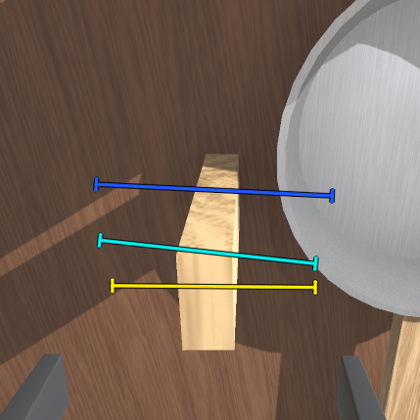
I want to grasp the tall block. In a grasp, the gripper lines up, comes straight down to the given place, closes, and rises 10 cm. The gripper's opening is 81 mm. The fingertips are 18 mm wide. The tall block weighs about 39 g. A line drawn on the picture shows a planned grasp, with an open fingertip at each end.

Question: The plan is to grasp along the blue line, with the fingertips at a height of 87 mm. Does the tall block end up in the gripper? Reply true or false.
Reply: false
